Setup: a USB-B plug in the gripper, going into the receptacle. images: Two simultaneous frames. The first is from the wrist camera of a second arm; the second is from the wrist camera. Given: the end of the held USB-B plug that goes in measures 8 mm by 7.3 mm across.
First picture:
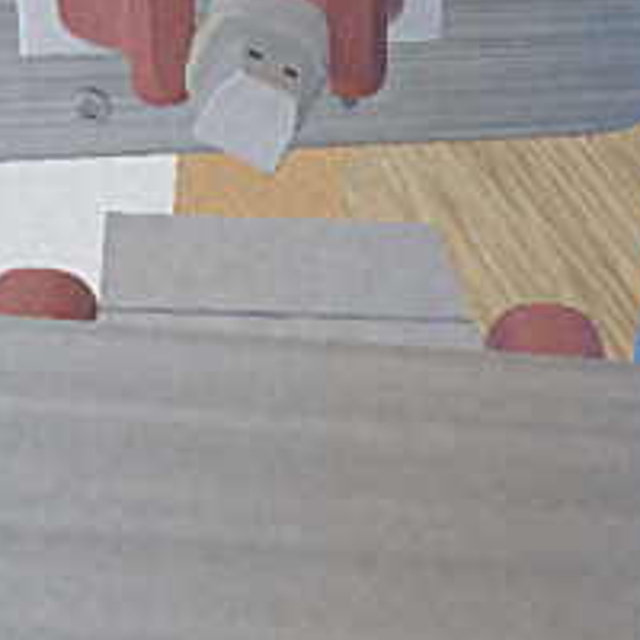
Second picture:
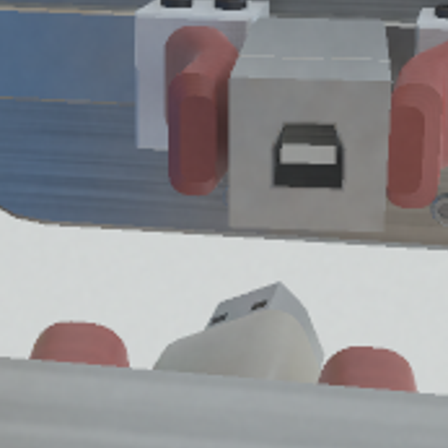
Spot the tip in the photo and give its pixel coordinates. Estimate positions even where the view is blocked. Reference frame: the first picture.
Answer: [251, 120]
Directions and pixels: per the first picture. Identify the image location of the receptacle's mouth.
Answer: [262, 360]
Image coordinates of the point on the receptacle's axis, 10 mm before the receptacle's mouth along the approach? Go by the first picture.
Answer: [254, 292]
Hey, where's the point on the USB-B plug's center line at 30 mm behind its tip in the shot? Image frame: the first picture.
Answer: [263, 20]
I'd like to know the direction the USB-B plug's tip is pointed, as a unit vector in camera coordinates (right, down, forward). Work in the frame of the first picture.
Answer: [-0.01, 0.44, -0.90]
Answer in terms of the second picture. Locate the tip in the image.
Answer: [265, 330]
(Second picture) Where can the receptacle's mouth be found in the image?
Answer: [308, 155]
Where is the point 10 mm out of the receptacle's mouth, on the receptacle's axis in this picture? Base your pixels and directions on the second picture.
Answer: [305, 177]
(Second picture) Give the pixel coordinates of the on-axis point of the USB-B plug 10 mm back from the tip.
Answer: [248, 371]
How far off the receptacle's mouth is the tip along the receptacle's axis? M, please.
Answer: 0.0520 m
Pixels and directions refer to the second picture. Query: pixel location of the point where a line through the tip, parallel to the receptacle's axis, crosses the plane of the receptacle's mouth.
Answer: [291, 173]
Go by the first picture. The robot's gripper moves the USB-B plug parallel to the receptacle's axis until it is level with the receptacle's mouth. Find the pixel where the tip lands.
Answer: [293, 394]
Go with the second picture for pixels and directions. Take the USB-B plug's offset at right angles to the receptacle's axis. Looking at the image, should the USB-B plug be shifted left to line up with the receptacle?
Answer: No
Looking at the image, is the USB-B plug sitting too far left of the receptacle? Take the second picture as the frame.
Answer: Yes
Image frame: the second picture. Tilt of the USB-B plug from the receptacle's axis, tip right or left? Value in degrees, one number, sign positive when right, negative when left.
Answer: 5
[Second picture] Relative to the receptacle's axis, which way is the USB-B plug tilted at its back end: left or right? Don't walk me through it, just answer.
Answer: Left
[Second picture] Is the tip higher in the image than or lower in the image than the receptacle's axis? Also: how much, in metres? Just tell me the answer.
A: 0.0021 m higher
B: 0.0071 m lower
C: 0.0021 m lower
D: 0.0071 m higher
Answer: C
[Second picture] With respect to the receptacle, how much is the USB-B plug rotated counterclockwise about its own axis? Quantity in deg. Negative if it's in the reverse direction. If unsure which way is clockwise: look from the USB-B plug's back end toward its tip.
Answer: 23
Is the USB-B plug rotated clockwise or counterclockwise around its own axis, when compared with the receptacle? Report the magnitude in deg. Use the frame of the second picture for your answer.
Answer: Counterclockwise, 23°
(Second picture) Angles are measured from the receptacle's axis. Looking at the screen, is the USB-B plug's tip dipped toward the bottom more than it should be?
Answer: Yes
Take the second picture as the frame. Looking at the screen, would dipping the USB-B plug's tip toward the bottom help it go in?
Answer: No
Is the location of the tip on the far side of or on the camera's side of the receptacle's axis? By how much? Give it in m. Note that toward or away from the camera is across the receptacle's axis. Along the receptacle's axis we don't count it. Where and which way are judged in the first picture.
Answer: Far side, 0.0025 m
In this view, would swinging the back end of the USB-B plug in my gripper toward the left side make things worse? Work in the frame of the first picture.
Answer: No
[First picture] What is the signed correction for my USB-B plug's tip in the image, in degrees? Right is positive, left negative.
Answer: 5°
